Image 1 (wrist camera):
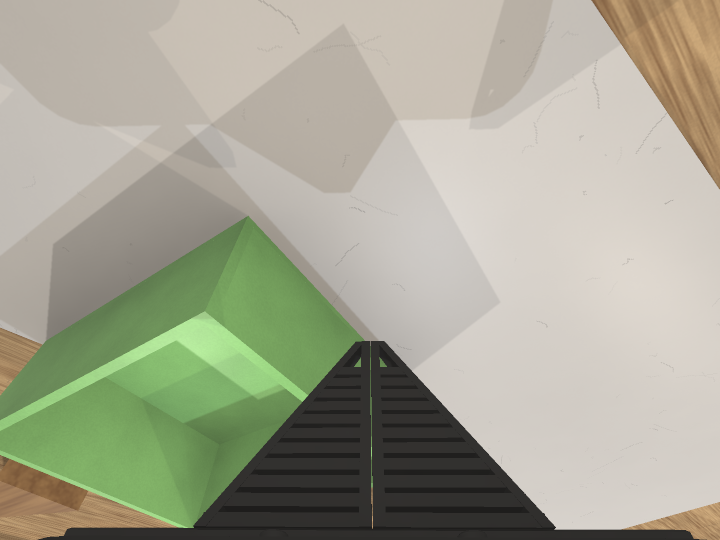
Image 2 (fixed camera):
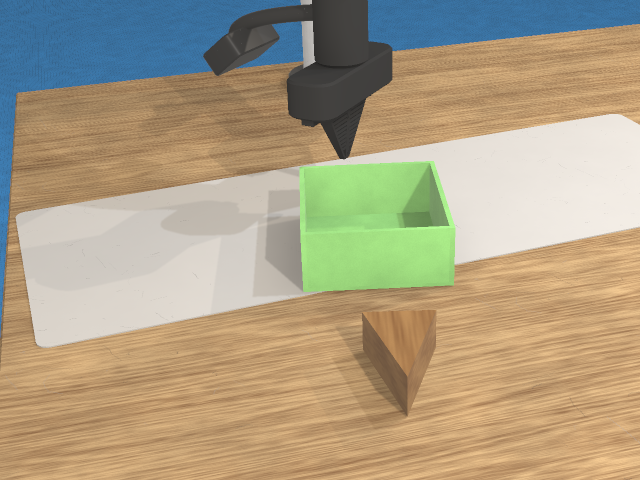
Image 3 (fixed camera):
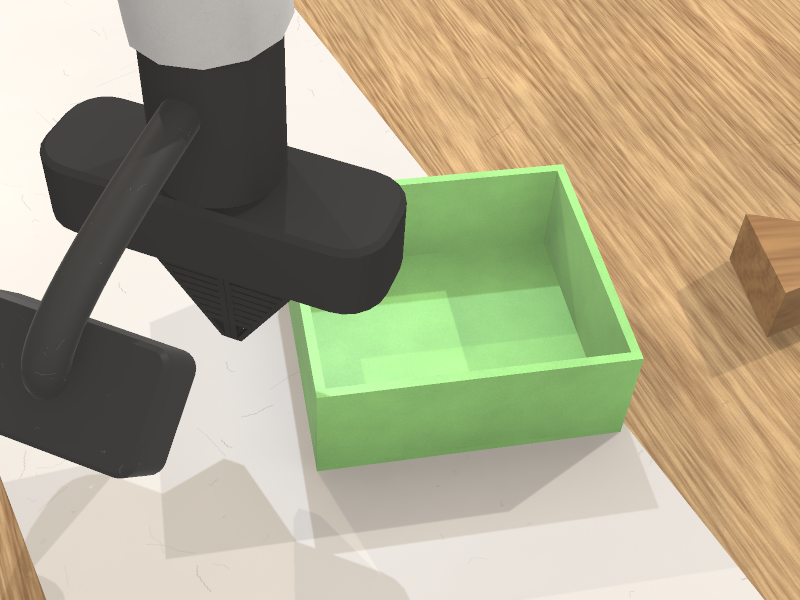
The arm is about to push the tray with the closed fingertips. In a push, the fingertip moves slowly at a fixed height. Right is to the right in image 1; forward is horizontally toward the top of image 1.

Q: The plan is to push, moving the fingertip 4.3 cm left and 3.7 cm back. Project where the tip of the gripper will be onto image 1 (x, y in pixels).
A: (252, 411)

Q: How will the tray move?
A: It slides along with almost no turn.
